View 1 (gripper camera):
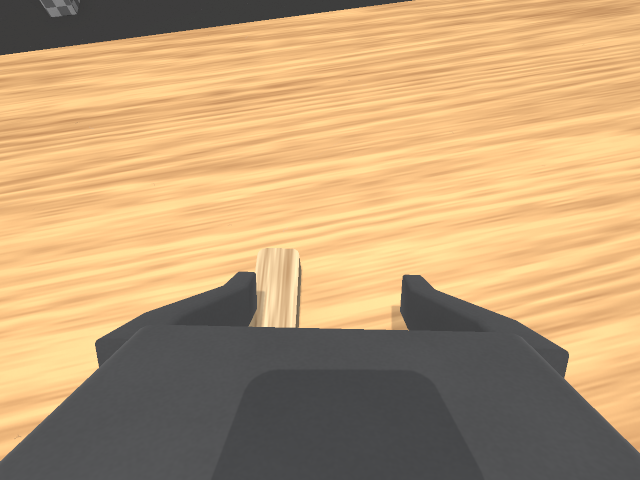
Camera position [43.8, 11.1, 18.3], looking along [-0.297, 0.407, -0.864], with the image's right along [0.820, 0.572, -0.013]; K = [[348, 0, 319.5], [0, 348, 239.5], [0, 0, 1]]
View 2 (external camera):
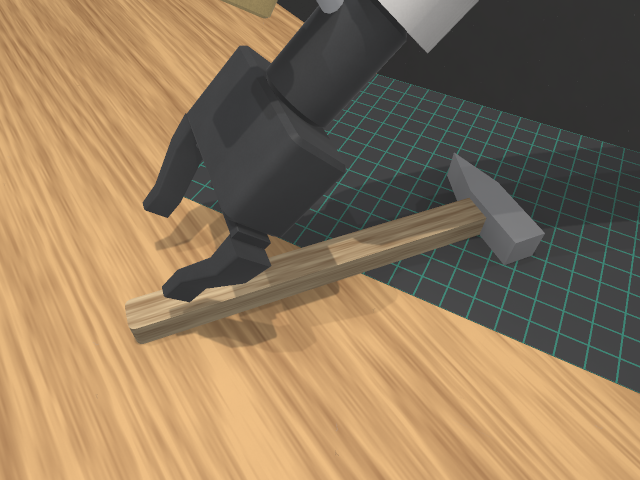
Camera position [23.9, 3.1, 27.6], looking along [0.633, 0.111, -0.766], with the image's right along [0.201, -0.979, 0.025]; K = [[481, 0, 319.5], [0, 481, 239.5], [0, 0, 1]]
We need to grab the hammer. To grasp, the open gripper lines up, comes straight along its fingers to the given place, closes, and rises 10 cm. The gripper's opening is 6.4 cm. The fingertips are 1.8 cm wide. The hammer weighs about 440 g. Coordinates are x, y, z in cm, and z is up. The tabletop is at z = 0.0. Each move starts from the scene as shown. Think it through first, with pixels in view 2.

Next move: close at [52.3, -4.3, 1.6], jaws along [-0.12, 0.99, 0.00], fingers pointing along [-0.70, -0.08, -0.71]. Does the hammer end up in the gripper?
Open fingertips: [438, 194] and [522, 200]
Their height above the table: 1.6 cm
Way in: clear.
The fingers overlap it by 2.2 cm from their tips.
Width at the pads: 3.2 cm
Once gripped, the pads press on it about 5° from head-on.
Weight: about 440 g
Center of mass: [468, 219]
The pads can hold that.
Answer: Yes.

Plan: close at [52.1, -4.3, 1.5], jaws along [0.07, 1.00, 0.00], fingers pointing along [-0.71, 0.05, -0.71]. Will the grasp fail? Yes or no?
Open fingertips: [438, 191] and [522, 208]
Their height above the table: 1.5 cm
Way in: clear.
The fingers overlap it by 2.3 cm from their tips.
Width at the pads: 4.0 cm
Once gripped, the pads press on it about 5° from head-on.
Weight: about 440 g
Center of mass: [468, 219]
The pads can hold that.
Answer: No
